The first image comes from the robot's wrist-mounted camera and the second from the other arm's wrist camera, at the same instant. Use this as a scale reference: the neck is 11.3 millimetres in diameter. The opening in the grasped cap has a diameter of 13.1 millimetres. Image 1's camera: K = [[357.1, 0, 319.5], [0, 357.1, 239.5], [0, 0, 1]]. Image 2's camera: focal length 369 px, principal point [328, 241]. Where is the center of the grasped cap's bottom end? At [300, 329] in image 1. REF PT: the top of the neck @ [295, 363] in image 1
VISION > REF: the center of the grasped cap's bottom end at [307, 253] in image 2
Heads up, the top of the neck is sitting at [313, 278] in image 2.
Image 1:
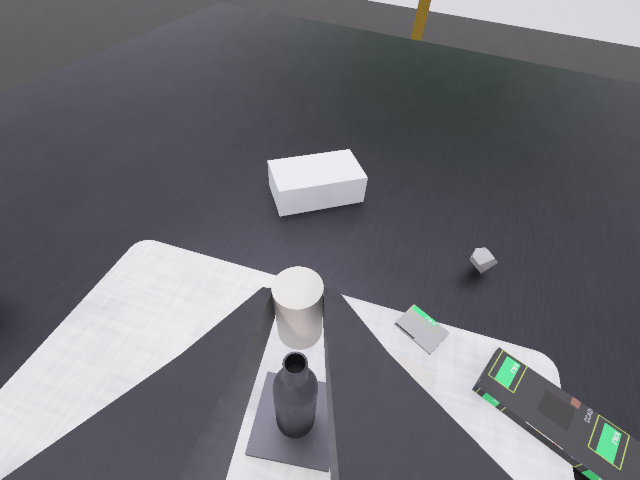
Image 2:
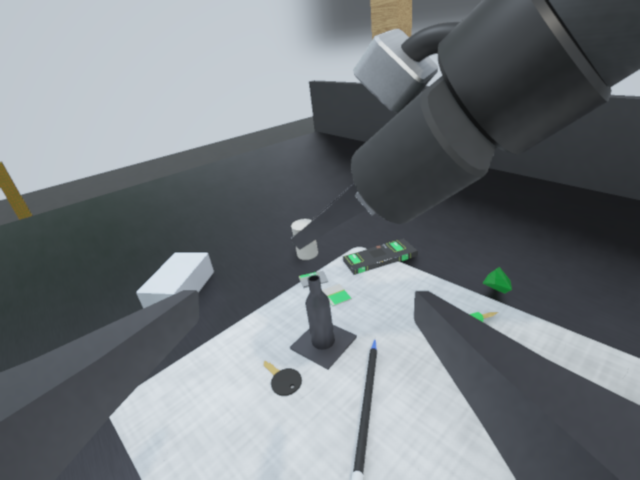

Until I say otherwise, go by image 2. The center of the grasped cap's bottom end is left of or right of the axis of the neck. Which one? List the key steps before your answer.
Leading end at [307, 253], neck at [313, 278]
Gap along the axis ≈ 23.5 mm
Pushed straight on, it lands at [311, 276]
Its miss has a component of 2.1 px left
Scale that way ≈ 1.14 px/mm
Offset = 2.1 / 1.14 = 1.8 mm
Final answer: Left
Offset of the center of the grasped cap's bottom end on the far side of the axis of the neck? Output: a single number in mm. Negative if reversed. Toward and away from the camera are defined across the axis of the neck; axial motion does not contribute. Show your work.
Image 2: leading end at [307, 253], neck at [313, 278]
Image 1: leading end at [300, 329], neck at [295, 363]
Let g be the gap along the axis, d the offset away from image 2's camera, and s the offset to the right in image 2
s ≈ -1.9 mm
In image 2 it looks 21.2 mm out along the axis: 0.81 g + 0.58 d = 21.2
In image 1 it looks 2.1 mm across the axis (right is positive): 0.85 d + 0.53 s = 2.1
Solving: g = 23.6 mm, d = 3.7 mm
Final answer: 3.7
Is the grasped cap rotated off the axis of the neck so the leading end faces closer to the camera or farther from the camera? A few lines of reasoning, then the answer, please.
Leading end at [307, 253]
20 mm back along its center line: [304, 233]
If it were straight, that would be at [304, 233]
The difference has a component of 0.3 px closer to the camera
At about 0.58 px/mm, that's 0.3 / 0.58 = 0.5 mm
Its rear end leans asin(0.5 / 20) = 1° that way, so its leading end points farther from the camera
Final answer: Farther
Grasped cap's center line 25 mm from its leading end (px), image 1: [298, 293]
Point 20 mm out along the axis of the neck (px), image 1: [294, 341]
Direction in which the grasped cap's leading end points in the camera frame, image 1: [-0.01, 0.68, 0.73]
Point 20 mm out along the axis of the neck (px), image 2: [310, 259]
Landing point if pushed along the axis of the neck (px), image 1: [299, 355]
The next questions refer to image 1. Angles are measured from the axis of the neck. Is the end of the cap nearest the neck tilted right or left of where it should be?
right
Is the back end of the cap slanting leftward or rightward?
It slants leftward.
